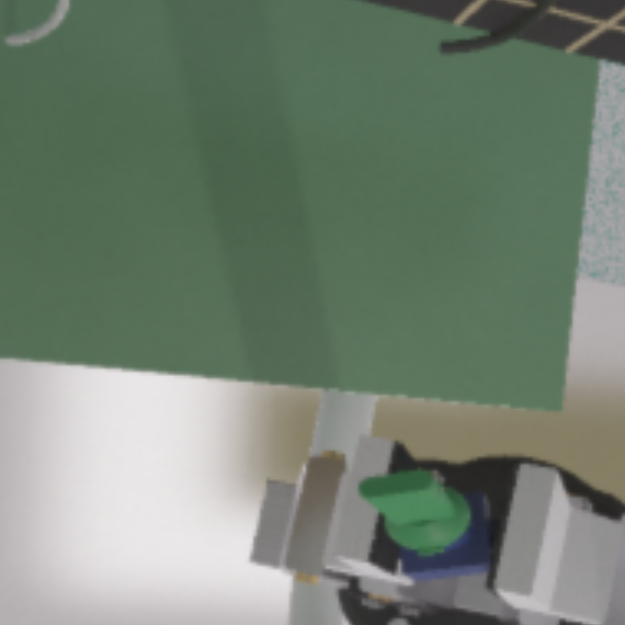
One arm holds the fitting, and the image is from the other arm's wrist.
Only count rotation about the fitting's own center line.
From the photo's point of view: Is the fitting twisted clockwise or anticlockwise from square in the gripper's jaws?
Anticlockwise
